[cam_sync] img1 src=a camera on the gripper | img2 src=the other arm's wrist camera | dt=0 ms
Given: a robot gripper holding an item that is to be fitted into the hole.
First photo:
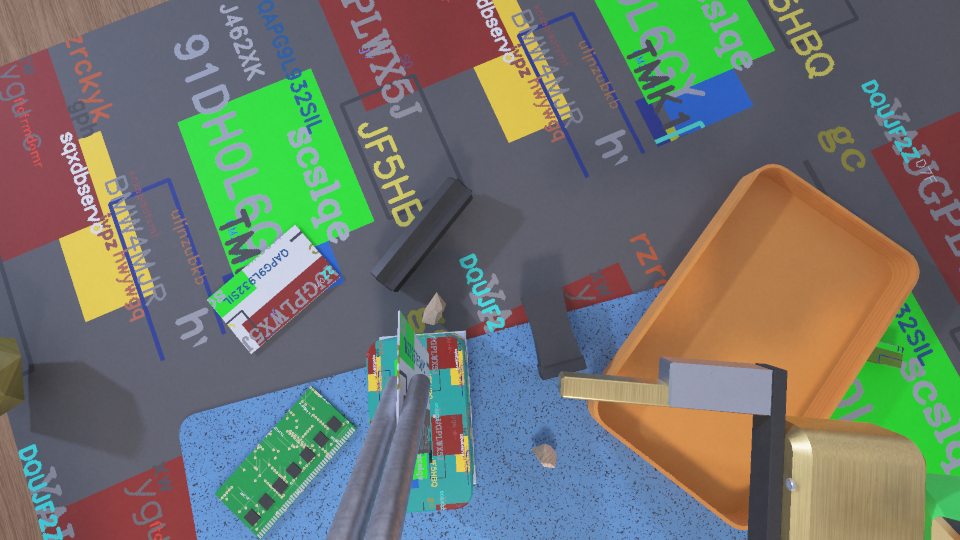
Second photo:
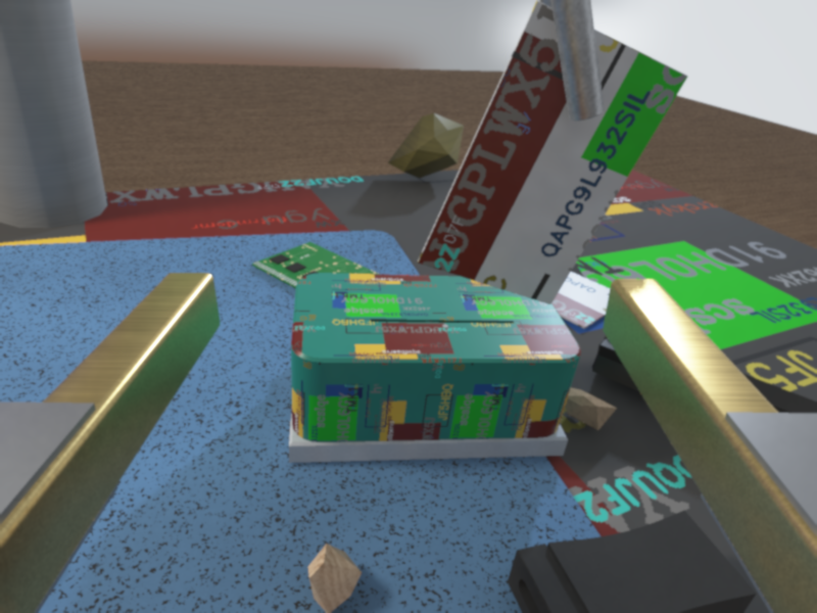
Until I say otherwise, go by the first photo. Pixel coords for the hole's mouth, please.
(428, 416)
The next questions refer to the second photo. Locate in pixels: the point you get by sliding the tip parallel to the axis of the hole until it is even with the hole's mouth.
(478, 326)
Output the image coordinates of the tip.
(486, 284)
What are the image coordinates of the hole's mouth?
(443, 321)
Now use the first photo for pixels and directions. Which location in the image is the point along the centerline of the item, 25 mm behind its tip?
(422, 396)
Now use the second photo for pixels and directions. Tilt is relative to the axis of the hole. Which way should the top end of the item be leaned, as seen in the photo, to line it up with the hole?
Left
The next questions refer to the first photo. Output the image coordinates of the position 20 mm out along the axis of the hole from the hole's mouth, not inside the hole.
(423, 425)
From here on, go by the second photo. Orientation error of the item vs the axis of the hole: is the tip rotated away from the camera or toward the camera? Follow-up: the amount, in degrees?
toward, 5°
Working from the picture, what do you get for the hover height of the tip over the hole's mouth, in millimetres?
18 mm
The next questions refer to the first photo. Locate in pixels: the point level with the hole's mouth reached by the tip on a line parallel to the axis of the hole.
(432, 395)
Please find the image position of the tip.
(429, 401)
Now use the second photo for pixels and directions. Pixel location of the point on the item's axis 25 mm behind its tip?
(518, 223)
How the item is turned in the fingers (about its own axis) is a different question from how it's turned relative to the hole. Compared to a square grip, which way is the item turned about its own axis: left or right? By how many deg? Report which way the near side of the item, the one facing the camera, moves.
0°
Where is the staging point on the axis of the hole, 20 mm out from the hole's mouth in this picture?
(450, 274)
